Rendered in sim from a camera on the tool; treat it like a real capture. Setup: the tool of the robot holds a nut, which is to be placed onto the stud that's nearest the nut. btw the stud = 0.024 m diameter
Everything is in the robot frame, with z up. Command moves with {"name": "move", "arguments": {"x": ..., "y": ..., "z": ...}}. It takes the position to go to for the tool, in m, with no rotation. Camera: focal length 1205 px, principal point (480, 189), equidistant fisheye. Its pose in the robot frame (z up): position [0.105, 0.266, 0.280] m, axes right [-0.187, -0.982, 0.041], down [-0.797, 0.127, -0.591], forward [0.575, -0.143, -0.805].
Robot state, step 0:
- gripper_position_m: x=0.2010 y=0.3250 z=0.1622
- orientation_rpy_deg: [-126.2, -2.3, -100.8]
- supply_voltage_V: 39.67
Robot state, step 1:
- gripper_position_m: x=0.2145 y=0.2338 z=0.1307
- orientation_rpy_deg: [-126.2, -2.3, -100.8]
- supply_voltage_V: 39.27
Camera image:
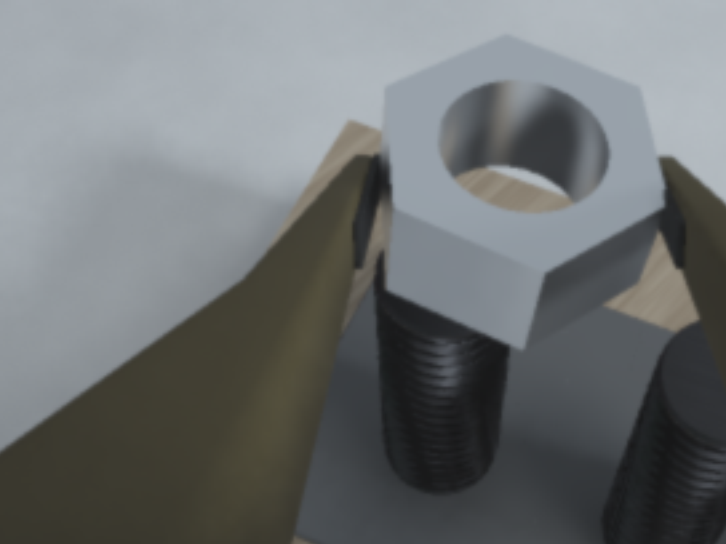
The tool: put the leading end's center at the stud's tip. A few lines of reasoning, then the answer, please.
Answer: Now at x=0.2145 y=0.2338 z=0.1307
Move by x=-0.0009 y=0.0095 z=-0.0091
x: 0.2145 - 0.0009 = 0.2136
y: 0.2338 + 0.0095 = 0.2433
z: 0.1307 - 0.0091 = 0.1216
Answer: {"name": "move", "arguments": {"x": 0.2136, "y": 0.2433, "z": 0.1216}}
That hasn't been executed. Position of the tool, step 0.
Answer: x=0.2010 y=0.3250 z=0.1622
